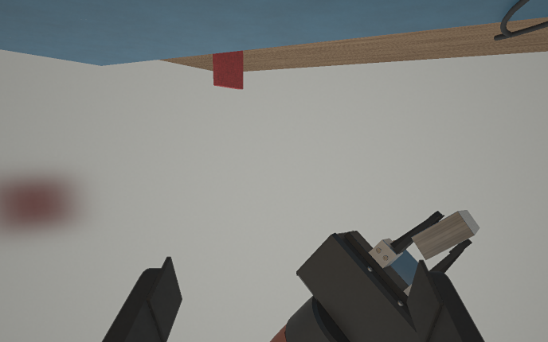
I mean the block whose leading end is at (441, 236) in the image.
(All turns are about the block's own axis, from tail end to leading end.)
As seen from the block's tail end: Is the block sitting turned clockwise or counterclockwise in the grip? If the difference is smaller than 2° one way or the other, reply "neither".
counterclockwise
